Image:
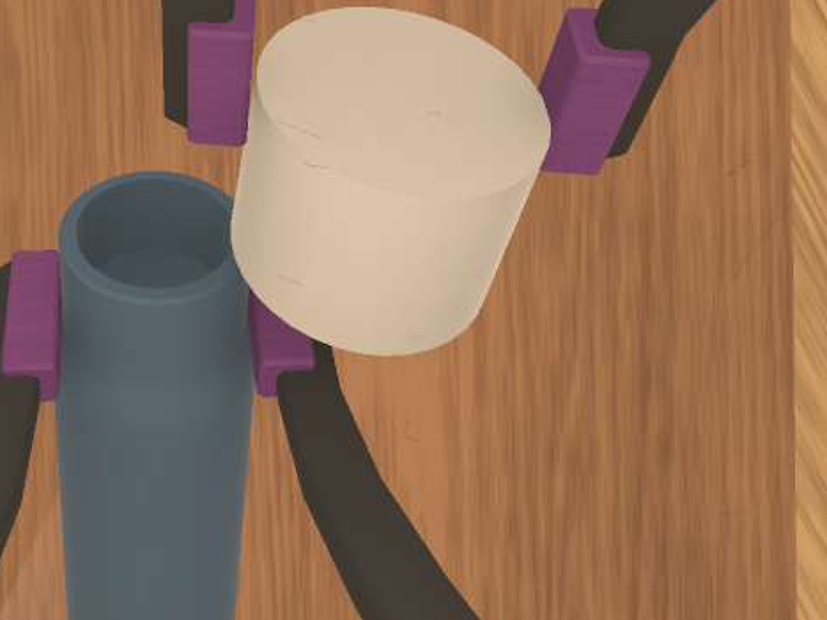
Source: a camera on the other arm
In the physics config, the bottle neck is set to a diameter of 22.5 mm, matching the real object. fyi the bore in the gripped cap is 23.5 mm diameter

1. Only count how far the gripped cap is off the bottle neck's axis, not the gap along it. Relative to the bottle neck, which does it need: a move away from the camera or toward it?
away
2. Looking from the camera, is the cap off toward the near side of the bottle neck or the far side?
Near side
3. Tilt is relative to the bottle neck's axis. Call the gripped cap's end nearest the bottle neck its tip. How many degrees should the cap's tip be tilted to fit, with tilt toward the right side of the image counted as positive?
4°
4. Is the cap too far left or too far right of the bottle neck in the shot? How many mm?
Right, 23 mm
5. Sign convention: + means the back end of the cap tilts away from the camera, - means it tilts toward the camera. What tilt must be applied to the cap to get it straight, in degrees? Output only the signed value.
+6
